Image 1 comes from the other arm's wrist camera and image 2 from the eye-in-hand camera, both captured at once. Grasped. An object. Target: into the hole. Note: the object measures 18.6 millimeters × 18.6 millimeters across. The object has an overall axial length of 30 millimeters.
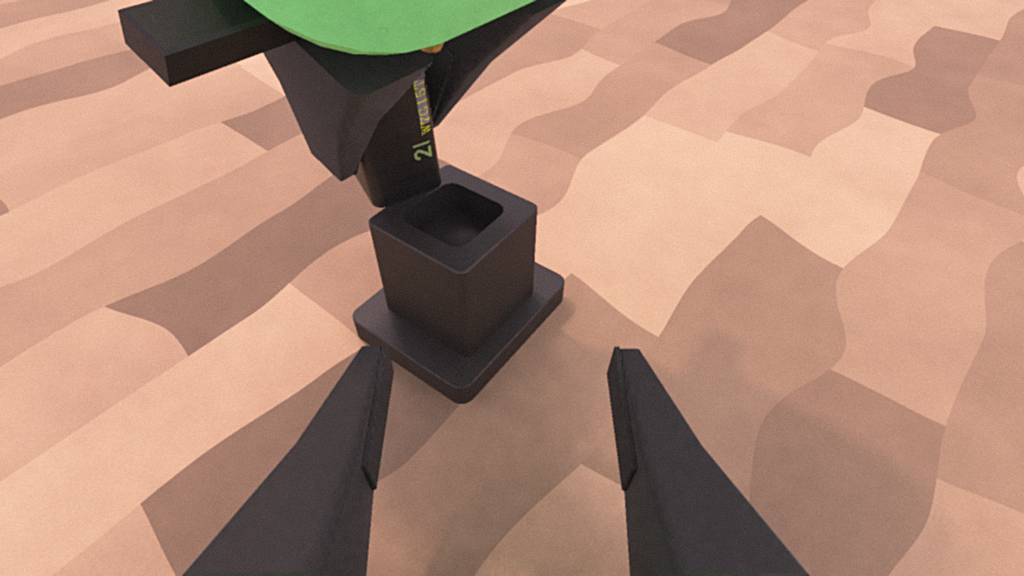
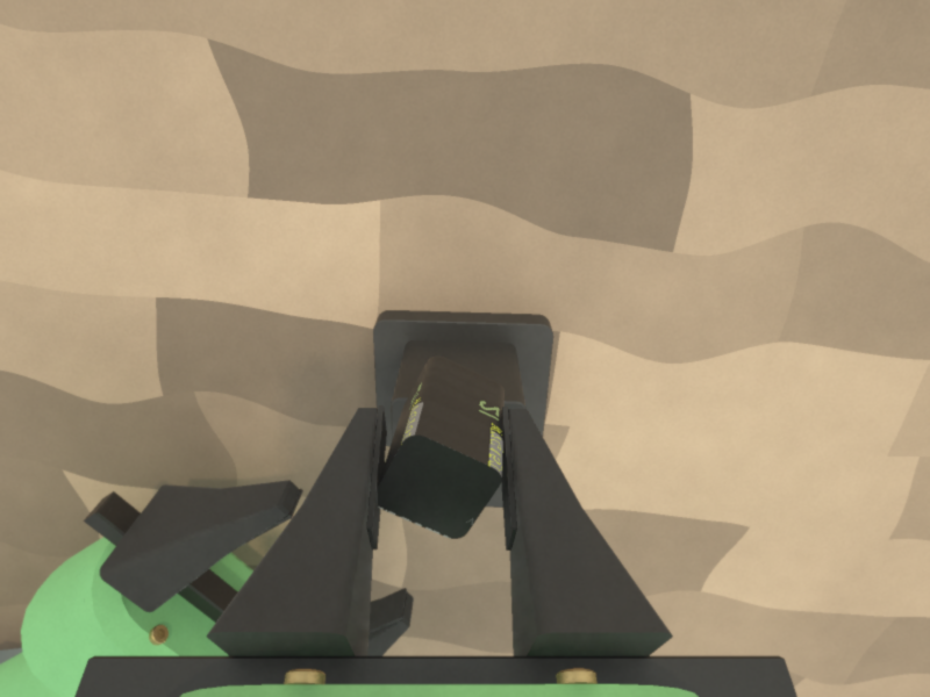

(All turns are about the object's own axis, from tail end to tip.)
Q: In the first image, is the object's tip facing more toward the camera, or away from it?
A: Away

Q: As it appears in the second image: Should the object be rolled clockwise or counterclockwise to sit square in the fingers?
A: Counterclockwise
